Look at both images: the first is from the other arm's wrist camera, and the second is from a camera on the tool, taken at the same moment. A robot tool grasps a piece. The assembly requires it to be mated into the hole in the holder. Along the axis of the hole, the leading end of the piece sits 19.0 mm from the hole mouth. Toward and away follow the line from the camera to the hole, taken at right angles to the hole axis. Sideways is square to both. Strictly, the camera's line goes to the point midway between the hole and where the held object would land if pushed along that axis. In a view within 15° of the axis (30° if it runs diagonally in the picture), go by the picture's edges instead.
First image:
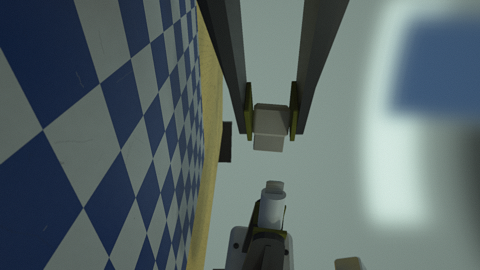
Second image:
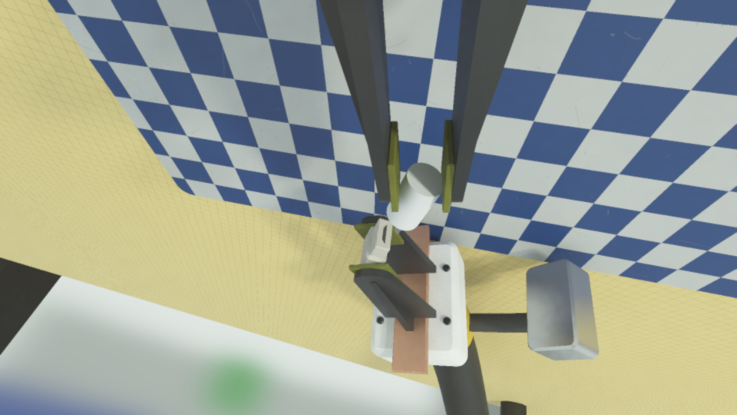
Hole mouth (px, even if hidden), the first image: (267, 149)
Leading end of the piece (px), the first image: (275, 181)
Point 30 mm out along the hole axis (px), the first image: (262, 197)
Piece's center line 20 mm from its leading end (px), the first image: (271, 211)
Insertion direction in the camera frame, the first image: [0.07, -0.94, -0.32]
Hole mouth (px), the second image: (384, 233)
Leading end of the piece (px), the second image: (396, 224)
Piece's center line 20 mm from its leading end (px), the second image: (415, 196)
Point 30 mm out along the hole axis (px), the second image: (407, 196)
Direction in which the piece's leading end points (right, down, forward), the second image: [-0.26, 0.54, 0.80]
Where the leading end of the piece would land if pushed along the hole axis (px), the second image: (383, 245)
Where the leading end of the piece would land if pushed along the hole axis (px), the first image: (279, 150)

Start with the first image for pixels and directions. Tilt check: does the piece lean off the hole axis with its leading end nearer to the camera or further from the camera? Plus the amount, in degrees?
0°

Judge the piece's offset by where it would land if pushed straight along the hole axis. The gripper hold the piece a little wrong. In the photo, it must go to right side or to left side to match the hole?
Left side
